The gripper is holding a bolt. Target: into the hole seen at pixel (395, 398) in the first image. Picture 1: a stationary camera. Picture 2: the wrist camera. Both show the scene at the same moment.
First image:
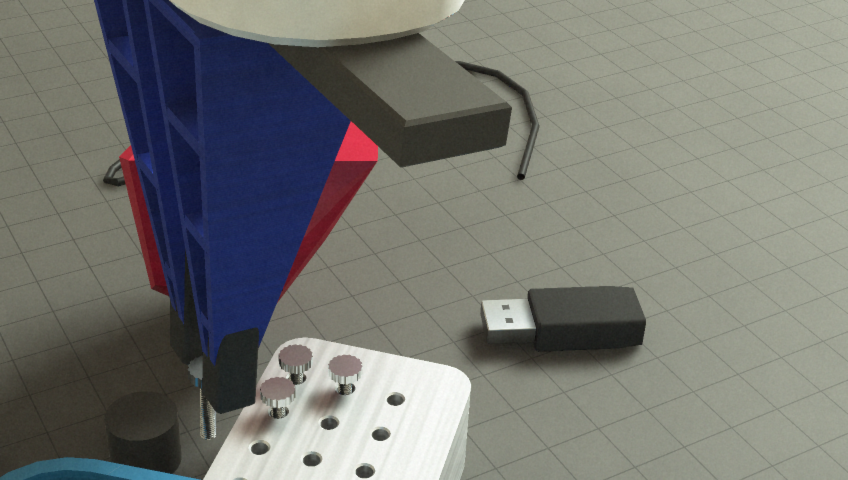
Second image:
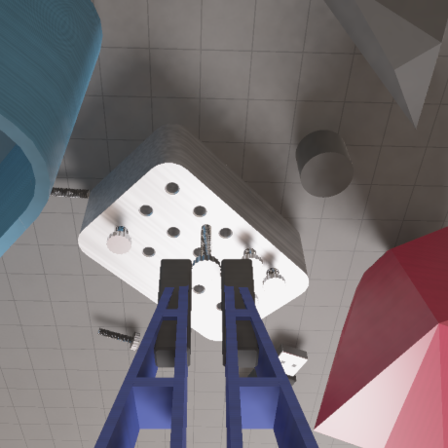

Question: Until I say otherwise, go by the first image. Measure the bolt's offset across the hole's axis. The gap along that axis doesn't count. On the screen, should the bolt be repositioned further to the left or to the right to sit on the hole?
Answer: It should be repositioned further to the right.

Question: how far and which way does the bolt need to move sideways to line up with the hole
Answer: 36.7 mm right

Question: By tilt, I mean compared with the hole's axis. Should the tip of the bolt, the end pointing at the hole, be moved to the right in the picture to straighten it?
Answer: Yes

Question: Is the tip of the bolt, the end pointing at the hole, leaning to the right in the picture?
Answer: No

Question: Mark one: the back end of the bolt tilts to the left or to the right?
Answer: right

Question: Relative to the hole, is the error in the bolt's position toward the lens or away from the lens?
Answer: Toward the lens
